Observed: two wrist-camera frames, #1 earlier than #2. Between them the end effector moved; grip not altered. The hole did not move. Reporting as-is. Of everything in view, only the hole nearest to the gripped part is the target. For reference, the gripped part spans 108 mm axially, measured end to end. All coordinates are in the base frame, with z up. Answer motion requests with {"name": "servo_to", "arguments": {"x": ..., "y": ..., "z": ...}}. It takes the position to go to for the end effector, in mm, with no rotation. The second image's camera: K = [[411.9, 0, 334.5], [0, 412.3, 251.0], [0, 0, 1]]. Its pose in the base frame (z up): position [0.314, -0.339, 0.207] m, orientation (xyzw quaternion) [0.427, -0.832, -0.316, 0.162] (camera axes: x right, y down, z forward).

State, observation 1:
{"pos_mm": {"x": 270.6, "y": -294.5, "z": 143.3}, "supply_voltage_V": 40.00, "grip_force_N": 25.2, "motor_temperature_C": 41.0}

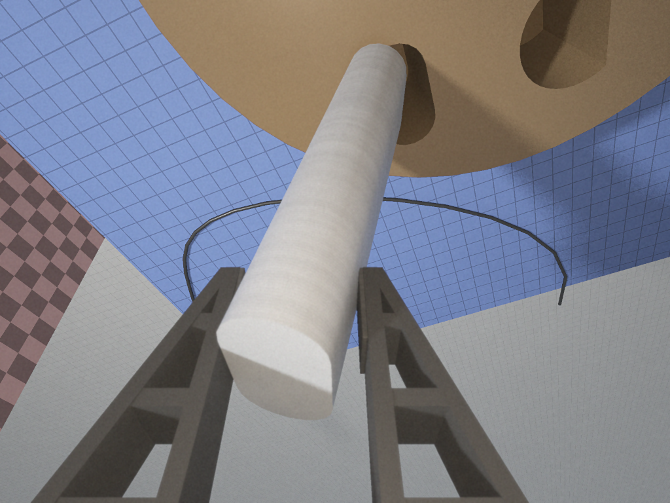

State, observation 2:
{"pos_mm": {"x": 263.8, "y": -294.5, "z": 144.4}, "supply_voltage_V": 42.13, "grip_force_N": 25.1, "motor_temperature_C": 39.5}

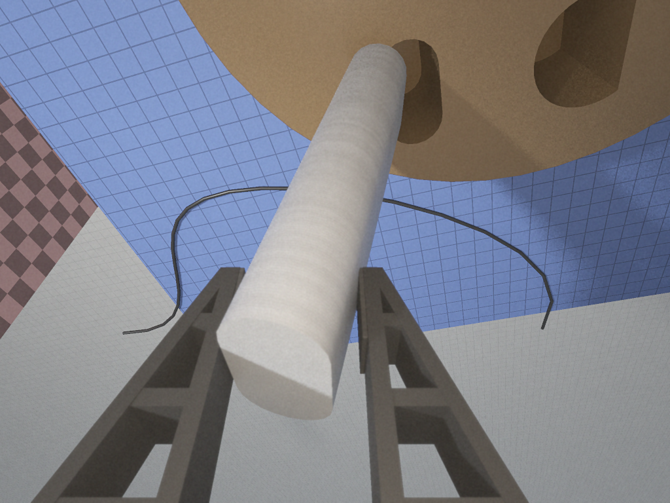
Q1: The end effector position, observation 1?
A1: {"x": 270.6, "y": -294.5, "z": 143.3}
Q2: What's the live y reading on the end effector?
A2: -294.5
